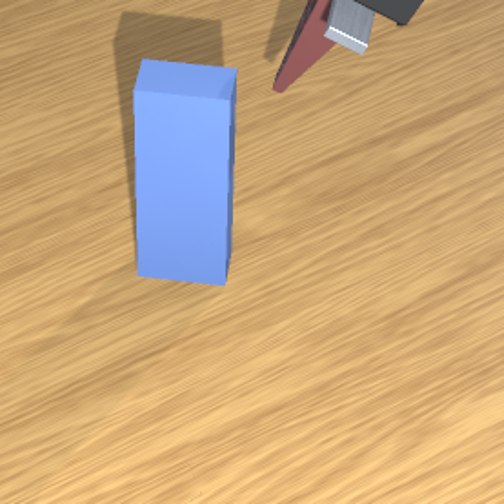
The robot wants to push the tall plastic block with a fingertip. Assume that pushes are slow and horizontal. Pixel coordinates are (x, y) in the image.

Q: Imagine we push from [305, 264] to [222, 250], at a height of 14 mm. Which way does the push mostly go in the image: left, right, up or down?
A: left

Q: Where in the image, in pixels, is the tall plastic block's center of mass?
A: [185, 176]

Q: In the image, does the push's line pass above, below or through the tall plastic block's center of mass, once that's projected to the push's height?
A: Through it

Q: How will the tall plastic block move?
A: It slides along with almost no turn.
